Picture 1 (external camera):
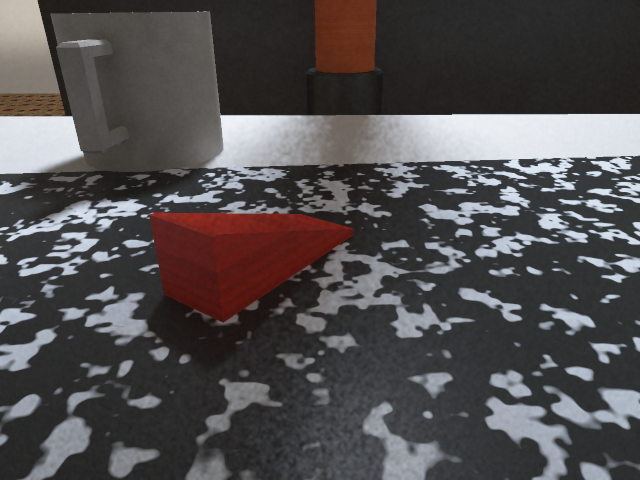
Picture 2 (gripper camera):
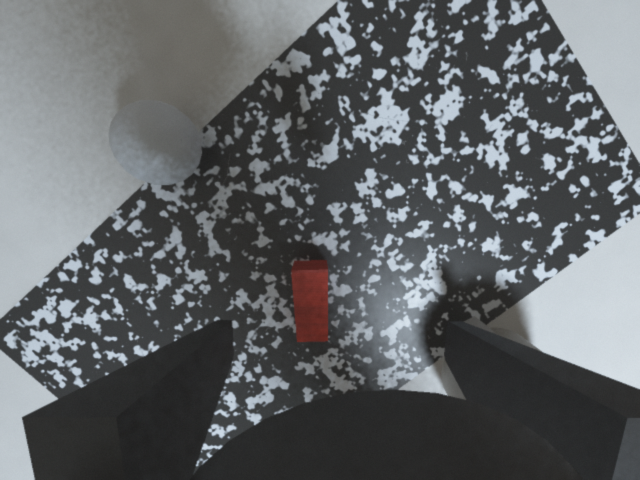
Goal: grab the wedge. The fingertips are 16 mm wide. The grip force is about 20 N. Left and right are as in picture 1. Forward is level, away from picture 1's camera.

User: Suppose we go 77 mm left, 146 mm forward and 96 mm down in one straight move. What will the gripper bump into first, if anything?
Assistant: The mug
